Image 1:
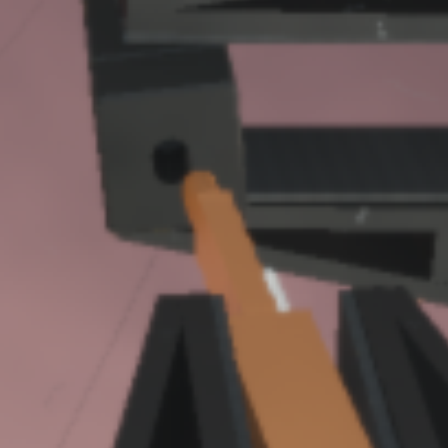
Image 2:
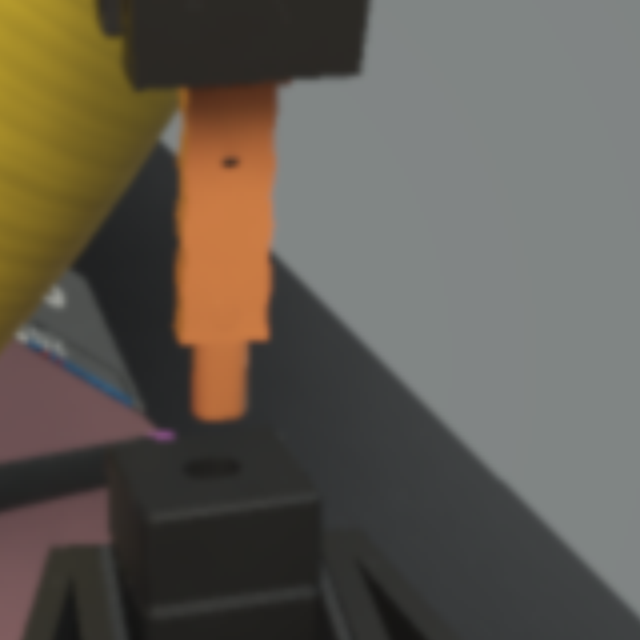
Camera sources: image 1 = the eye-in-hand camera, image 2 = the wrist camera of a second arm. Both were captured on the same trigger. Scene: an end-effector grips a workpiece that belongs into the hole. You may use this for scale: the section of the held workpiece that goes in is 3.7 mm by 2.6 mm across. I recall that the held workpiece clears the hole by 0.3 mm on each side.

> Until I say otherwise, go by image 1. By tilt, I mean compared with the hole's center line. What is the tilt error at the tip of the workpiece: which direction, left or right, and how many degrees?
Left, 5°

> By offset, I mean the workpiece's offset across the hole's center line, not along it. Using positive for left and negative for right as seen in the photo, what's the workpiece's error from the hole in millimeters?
-1.8 mm

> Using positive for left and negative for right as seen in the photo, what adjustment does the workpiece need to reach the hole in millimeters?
+1.8 mm

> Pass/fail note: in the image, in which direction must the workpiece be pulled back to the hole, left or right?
Left
